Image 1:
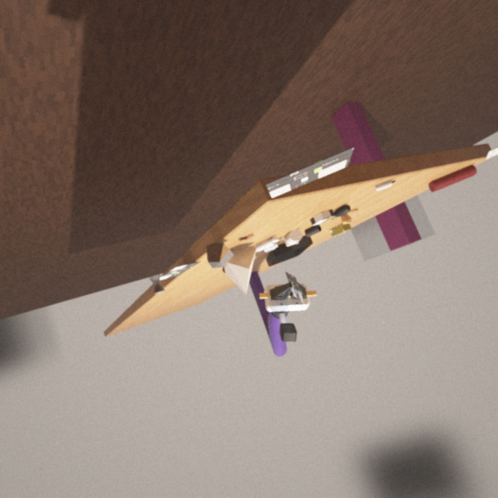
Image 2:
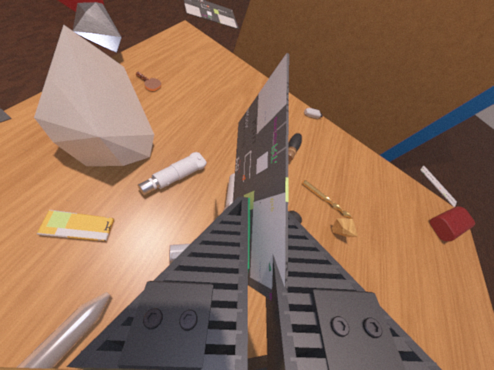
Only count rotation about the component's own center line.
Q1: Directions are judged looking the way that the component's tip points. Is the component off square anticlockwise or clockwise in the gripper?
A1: clockwise
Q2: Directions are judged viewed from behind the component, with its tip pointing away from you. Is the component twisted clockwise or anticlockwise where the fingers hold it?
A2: clockwise
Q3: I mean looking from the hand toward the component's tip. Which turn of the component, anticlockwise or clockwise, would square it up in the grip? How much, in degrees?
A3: 18.4° anticlockwise
